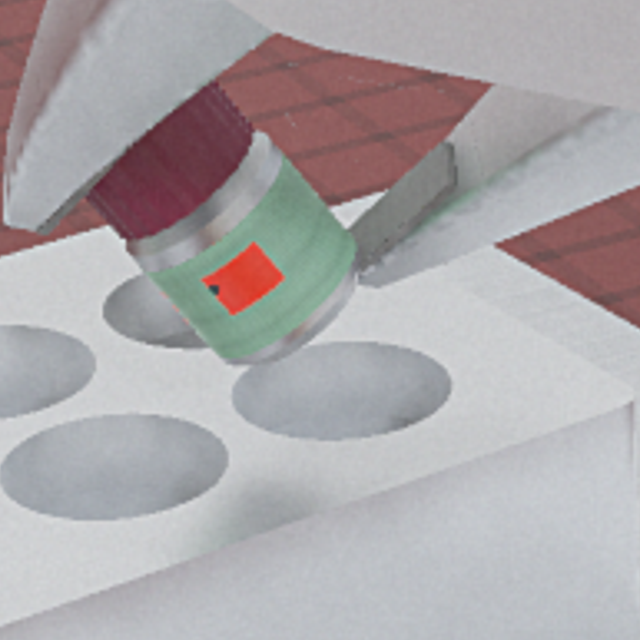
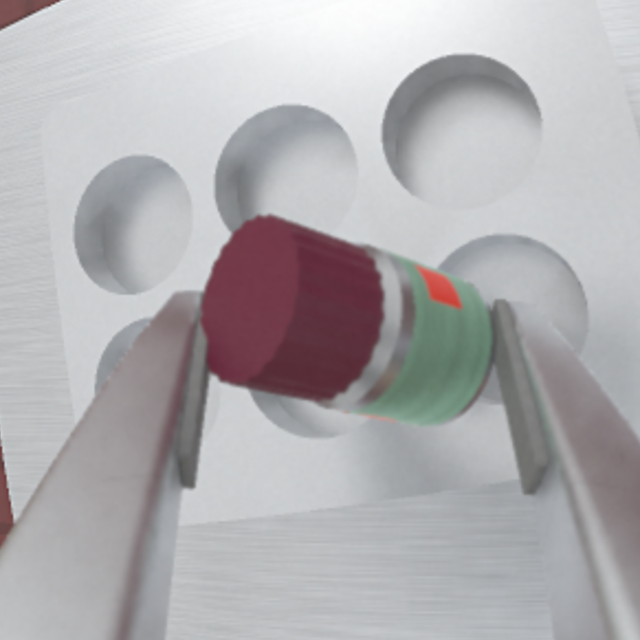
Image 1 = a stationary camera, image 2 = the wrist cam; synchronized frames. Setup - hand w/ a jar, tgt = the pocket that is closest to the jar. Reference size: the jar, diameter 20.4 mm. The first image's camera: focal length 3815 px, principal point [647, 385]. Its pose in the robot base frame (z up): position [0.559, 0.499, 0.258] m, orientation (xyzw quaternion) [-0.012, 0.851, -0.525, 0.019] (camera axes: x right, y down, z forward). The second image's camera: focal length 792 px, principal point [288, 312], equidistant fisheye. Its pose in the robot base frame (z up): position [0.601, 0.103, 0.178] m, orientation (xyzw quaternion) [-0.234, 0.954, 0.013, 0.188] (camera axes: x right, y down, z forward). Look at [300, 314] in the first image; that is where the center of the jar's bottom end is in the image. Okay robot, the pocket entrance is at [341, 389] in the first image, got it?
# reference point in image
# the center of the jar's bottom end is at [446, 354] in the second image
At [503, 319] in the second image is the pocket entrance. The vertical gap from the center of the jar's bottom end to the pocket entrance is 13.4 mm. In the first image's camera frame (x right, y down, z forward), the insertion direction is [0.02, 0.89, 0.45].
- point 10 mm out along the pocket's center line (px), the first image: [336, 312]
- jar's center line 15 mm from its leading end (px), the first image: [219, 219]
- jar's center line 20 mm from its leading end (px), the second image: [335, 323]
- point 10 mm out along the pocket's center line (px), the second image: [495, 315]
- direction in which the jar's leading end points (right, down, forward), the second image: [0.79, 0.22, 0.57]
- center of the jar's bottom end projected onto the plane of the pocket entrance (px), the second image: [462, 355]
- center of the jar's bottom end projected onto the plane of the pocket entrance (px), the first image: [307, 419]
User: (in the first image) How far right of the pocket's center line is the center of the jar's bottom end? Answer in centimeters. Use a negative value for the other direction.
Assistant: -0.42
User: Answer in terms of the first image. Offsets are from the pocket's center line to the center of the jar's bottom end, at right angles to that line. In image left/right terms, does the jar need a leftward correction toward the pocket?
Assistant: No
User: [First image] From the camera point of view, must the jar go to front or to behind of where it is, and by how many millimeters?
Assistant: To behind, 7.2 mm
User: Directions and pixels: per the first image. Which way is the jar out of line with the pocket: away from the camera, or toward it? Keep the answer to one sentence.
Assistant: It is out of line toward the camera.
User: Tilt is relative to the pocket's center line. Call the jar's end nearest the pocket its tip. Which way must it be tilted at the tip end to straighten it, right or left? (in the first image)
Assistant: left
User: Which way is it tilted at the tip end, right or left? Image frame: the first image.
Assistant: right
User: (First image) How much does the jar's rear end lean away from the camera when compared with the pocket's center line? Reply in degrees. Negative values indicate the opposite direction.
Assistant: -1
